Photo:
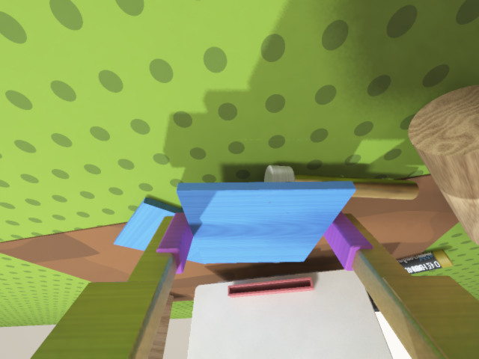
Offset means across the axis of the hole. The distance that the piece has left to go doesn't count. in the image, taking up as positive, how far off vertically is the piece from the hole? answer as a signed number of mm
+7 mm
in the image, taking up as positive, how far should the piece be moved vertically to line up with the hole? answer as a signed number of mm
-7 mm
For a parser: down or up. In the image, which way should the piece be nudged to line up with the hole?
down
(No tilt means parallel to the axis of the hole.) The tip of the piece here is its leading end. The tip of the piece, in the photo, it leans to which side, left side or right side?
left
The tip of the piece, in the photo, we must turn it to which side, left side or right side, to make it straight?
right
